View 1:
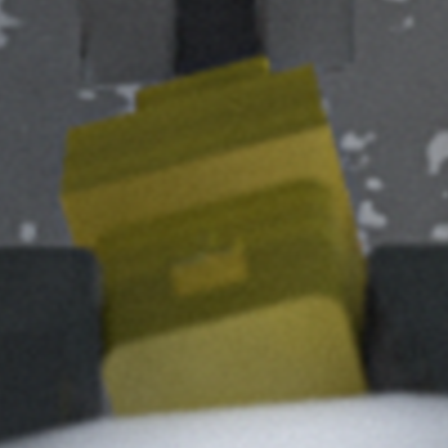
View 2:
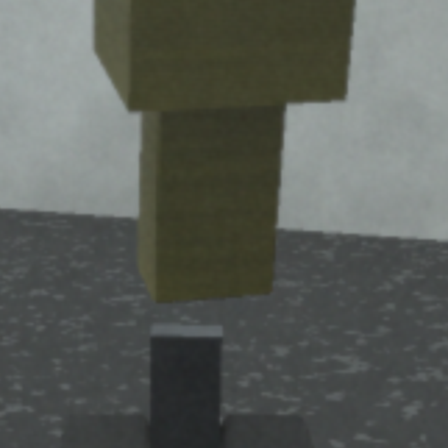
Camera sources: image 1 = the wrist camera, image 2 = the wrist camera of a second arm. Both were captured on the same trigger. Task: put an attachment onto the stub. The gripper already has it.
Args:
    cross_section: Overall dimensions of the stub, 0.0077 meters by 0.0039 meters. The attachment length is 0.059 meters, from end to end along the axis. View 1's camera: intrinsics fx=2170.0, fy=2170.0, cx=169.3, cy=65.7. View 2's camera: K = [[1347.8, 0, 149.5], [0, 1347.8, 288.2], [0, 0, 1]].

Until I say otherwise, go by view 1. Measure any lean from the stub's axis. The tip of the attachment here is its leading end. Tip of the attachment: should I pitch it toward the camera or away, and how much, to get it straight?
Toward, 11.3°

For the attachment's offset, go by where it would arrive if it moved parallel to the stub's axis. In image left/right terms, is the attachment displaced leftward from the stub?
Yes

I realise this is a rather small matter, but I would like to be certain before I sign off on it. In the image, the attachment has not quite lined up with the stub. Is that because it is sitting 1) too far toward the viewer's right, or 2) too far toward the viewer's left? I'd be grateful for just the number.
2

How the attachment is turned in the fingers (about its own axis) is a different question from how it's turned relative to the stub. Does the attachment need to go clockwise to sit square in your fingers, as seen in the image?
Yes

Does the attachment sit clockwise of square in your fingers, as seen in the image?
No

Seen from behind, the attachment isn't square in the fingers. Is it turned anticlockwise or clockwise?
anticlockwise

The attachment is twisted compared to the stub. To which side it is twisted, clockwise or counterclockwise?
Counterclockwise

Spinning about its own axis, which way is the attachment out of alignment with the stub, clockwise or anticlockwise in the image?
It's out anticlockwise.

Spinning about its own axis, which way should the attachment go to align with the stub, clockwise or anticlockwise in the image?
It should go clockwise.

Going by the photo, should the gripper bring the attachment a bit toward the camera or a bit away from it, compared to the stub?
A bit away from the camera, 4 mm.

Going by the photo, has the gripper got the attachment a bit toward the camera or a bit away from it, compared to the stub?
A bit toward the camera, 4 mm.
